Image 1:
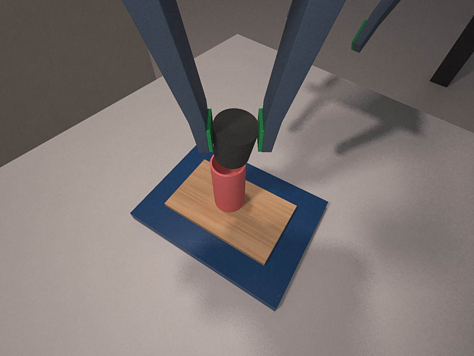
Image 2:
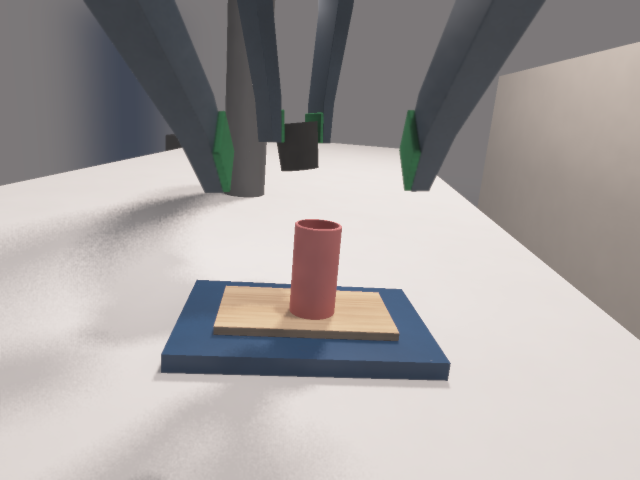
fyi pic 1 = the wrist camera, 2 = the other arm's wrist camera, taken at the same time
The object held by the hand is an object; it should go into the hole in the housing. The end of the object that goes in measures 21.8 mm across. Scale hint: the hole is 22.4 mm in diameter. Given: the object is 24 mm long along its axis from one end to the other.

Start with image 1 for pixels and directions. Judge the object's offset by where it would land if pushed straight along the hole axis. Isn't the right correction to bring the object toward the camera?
No
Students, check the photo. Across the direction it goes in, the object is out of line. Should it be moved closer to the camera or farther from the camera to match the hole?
Farther
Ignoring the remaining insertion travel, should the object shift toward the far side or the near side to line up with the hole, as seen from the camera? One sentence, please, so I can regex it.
It should shift toward the far side.
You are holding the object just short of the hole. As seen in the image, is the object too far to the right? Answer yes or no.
Yes
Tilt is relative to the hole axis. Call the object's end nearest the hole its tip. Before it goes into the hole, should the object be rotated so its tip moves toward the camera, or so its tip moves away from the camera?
It should be rotated so its tip moves toward the camera.
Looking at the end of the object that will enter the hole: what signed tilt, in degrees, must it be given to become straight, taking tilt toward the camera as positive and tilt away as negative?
8°
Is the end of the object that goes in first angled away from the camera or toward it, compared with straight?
away
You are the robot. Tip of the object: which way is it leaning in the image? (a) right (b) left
b
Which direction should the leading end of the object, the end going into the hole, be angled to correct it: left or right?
right
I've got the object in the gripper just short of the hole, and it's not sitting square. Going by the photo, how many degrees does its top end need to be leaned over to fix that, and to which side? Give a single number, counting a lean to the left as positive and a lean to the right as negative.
6°
